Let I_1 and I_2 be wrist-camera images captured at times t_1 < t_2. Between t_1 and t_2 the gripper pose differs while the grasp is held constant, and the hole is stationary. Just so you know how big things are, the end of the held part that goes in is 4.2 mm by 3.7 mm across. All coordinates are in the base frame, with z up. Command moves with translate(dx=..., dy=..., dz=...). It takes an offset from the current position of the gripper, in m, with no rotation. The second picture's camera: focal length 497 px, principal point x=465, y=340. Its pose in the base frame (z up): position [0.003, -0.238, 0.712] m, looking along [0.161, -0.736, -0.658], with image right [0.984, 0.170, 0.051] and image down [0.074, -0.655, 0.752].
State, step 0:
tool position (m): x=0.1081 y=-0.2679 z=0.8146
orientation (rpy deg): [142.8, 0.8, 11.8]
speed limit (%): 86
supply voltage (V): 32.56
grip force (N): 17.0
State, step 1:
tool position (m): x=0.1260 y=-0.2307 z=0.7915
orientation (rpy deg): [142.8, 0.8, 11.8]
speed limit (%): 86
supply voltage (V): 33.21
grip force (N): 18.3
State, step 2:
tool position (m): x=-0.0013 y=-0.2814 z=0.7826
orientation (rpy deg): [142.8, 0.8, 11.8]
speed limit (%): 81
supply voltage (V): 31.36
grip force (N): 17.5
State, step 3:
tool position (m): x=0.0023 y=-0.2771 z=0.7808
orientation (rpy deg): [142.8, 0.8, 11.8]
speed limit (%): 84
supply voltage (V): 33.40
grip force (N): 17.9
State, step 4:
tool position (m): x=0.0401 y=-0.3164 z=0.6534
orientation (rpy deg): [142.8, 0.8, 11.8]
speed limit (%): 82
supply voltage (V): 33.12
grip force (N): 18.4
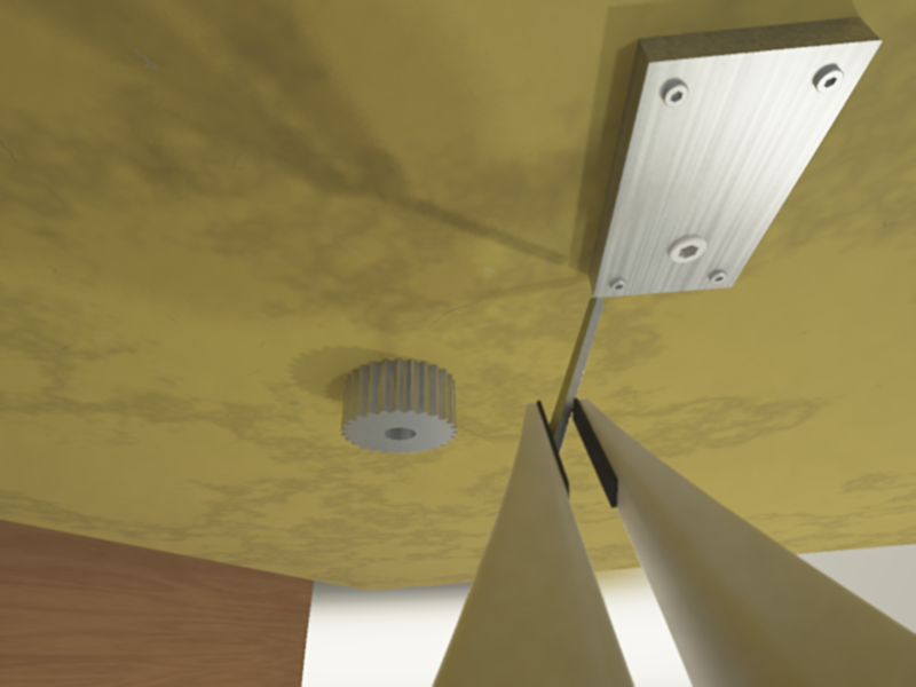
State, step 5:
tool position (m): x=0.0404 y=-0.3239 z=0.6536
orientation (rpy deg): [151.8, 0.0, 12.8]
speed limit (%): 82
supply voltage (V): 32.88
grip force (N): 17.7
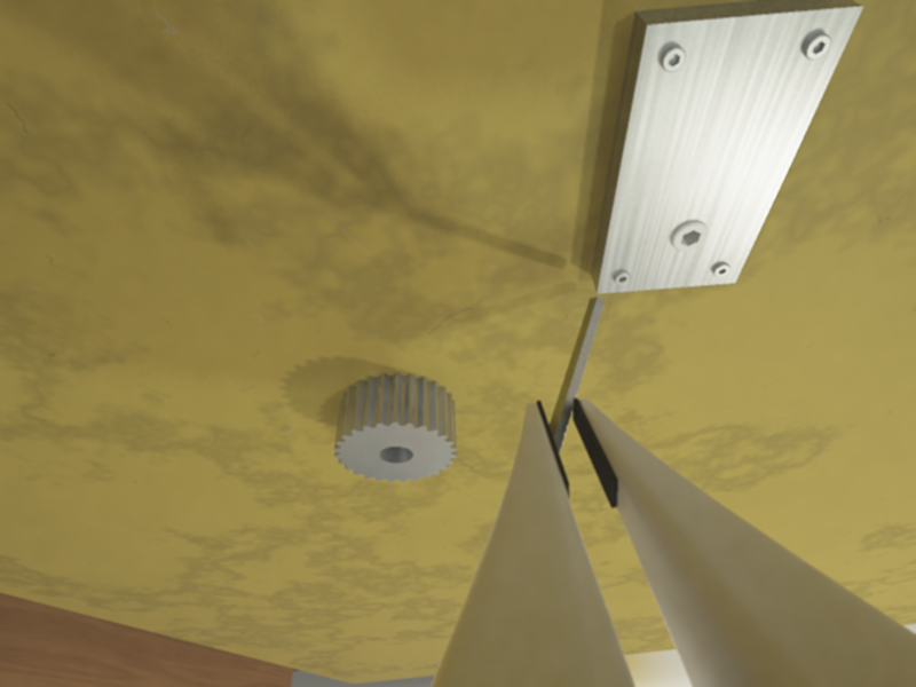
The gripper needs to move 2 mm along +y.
translate(dx=0.0000, dy=0.0020, dz=0.0000)
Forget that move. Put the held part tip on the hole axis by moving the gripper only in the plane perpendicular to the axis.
translate(dx=0.0152, dy=0.0221, dz=0.0000)
